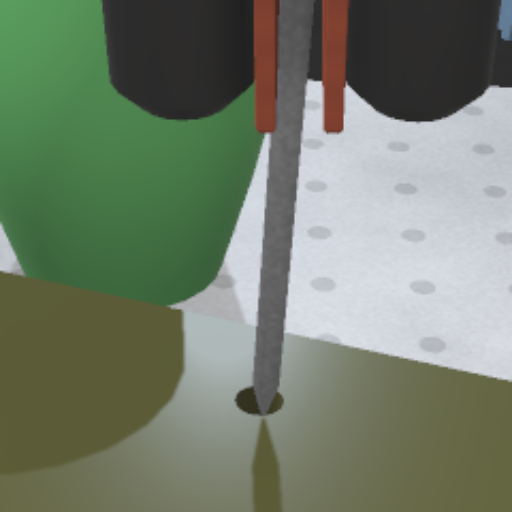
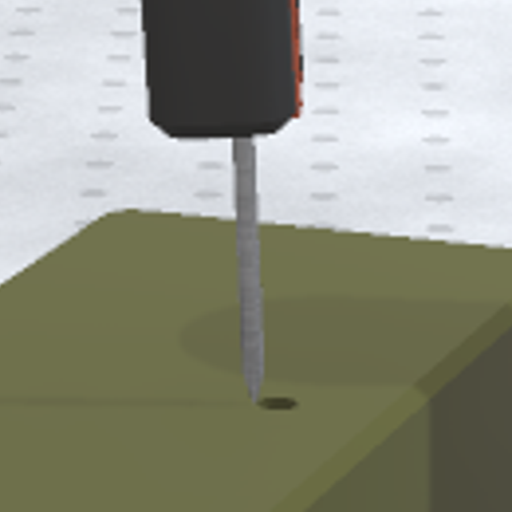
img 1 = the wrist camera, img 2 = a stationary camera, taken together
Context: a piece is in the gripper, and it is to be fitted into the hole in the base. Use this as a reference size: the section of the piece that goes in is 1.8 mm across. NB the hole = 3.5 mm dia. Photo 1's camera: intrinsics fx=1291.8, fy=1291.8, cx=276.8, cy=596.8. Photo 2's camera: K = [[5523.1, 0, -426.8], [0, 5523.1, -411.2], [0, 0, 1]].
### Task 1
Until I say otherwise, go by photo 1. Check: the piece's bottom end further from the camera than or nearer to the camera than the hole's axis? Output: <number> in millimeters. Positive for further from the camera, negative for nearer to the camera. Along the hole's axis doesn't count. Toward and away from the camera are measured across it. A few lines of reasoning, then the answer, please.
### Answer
Photo 1: bottom at (263, 415), hole at (259, 400)
Photo 2: bottom at (254, 402), hole at (277, 403)
Let g be the gap along the axis, d the offset away from photo 1's camera, and s the offset to the right in photo 1
s ≈ 0.3 mm
In photo 1 it looks -1.0 mm out along the axis: 0.8 g + 0.6 d = -1.0
In photo 2 it looks -1.9 mm across the axis (right is positive): 1.0 d - 0.05 s = -1.9
Solving: g = 0.2 mm, d = -1.9 mm
=> -1.9

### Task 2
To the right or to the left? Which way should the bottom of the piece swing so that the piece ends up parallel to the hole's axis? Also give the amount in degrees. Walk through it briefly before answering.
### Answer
Bottom at (263, 415)
20 mm back along its center line: (284, 149)
If it were straight, that would be at (274, 143)
The difference has a component of 10.4 px to the right
At about 17.04 px/mm, that's 10.4 / 17.04 = 0.6 mm
Its tail end leans asin(0.6 / 20) = 2° that way, so its bottom points to the left
=> 2° right

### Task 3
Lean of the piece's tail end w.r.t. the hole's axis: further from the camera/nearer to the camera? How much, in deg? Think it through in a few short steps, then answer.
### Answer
If it were straight, the piece would be seen about 52° from end-on
It's seen about 51° from end-on
Its tail end leans 52 - 51 = 1° nearer to the camera, so its bottom points further from the camera
=> 1° nearer
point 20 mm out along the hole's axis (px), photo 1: (270, 130)
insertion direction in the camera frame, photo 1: [-0.04, 0.70, 0.71]
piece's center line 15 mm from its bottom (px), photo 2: (247, 229)
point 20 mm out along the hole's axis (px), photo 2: (276, 170)
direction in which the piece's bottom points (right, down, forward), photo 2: [0.06, 0.98, 0.18]
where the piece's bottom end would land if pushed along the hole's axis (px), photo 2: (254, 404)
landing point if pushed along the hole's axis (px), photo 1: (263, 416)
